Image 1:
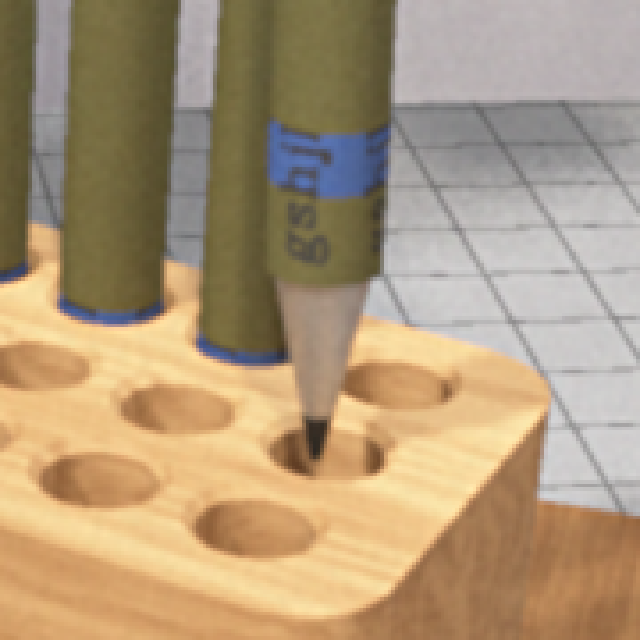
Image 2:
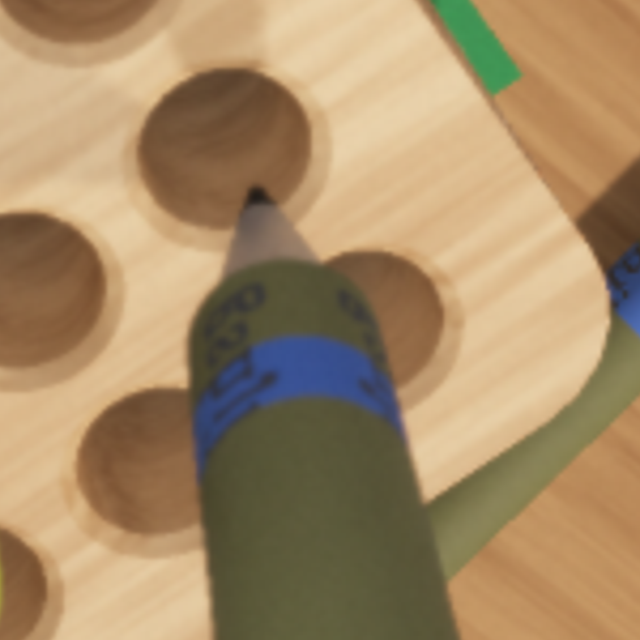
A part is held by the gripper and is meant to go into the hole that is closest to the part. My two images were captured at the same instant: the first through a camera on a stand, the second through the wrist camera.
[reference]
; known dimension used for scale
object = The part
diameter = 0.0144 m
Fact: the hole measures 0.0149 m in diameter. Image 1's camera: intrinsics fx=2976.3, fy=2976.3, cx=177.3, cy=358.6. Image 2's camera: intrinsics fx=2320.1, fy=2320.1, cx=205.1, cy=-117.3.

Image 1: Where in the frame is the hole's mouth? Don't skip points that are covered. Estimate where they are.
[328, 445]

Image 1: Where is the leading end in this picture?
[315, 458]

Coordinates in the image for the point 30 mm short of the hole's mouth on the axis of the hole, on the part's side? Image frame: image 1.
[348, 231]

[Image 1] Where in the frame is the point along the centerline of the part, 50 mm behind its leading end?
[332, 76]

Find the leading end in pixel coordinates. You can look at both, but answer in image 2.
[256, 193]

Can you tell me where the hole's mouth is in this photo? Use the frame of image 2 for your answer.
[227, 156]

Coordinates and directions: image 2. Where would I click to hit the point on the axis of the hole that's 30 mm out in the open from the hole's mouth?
[289, 333]

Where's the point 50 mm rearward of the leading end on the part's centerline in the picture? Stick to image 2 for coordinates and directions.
[316, 534]

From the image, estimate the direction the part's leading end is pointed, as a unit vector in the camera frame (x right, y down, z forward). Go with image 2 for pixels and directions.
[-0.05, -0.31, 0.95]

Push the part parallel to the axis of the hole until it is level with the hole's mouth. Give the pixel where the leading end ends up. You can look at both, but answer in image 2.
[256, 192]

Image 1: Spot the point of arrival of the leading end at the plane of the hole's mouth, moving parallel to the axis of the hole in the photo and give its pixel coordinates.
[315, 460]

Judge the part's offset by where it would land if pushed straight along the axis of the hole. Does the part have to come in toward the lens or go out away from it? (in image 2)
in

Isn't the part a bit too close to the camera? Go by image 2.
No

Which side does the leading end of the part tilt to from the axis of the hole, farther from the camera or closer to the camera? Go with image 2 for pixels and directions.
Farther

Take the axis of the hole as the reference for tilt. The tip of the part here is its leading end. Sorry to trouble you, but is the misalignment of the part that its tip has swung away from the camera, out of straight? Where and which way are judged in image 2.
Yes

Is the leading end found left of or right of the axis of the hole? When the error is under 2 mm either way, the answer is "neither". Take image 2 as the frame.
neither

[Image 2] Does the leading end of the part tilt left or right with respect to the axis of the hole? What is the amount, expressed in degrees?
Right, 4°

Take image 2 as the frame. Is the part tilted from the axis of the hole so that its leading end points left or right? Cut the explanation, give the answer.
Right

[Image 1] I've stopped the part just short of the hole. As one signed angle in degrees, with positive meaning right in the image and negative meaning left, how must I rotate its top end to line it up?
2°
